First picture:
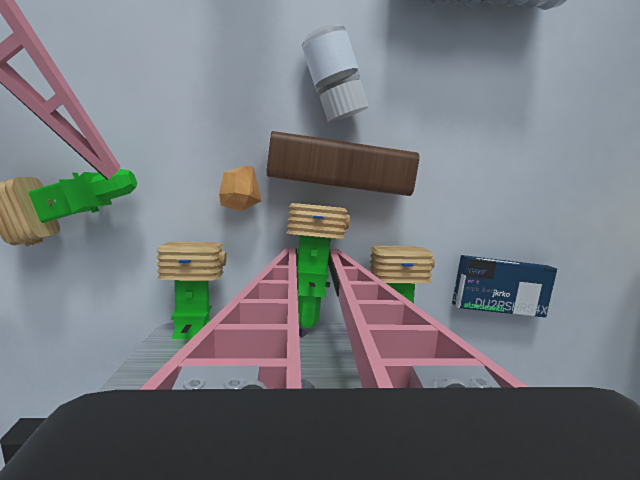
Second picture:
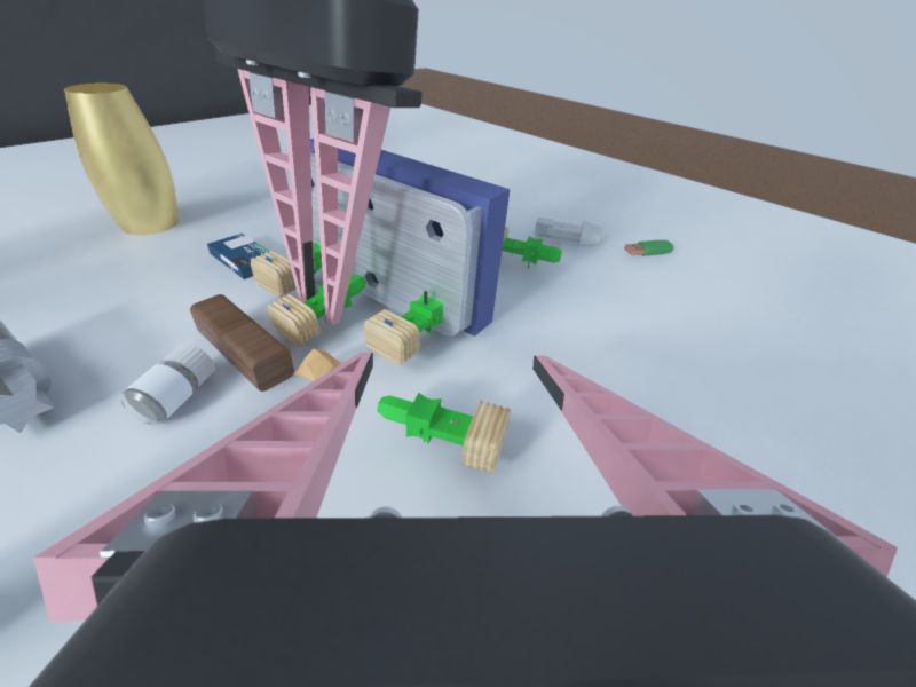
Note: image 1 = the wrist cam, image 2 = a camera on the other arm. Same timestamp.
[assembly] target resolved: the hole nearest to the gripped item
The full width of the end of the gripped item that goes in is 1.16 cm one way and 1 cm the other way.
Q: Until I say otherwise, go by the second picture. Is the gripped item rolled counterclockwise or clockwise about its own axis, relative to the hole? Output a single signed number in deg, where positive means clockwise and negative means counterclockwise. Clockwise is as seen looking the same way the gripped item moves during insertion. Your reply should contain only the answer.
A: 0
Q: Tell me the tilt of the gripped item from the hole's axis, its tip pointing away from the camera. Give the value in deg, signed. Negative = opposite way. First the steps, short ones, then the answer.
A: If it were straight, the gripped item would be seen about 55° from end-on
It's seen about 62° from end-on
Its back end leans 62 - 55 = 7° farther from the camera, so its tip points closer to the camera
So: -7
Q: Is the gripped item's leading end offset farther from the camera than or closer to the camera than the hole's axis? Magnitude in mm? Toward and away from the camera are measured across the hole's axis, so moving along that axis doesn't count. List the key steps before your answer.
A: The second picture: tip at x=362, y=280, hole at x=371, y=279
The first picture: tip at x=306, y=325, hole at x=296, y=332
Let g be the gap along the axis, d the offset away from the second picture's camera, and s the offset downward in the second picture
s ≈ -2.3 mm
In the second picture it looks 5.2 mm out along the axis: 0.81 g + 0.59 d = 5.2
In the first picture it looks 4.9 mm across the axis (right is positive): 0.75 d - 0.66 s = 4.9
Solving: g = 3.1 mm, d = 4.5 mm
So: 4.5 mm farther
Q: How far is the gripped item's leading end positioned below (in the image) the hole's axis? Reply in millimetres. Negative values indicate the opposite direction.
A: -2.3
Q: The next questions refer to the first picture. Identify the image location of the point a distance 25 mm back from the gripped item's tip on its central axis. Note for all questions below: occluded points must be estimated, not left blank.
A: x=311, y=274
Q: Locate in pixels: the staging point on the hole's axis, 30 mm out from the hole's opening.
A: x=297, y=271
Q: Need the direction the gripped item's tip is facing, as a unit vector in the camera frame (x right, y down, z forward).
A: [-0.10, 0.99, 0.05]
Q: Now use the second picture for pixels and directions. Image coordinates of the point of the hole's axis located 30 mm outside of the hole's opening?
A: x=334, y=299
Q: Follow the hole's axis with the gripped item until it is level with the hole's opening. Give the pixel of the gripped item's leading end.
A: x=366, y=278
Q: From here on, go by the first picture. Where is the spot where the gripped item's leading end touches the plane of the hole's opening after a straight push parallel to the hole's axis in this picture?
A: x=306, y=332
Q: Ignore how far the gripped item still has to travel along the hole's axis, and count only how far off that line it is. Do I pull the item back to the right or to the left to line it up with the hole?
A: left
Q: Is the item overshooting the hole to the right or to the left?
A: right
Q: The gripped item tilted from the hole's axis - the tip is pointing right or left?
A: Left
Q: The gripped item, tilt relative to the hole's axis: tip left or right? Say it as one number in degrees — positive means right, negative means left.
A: -4
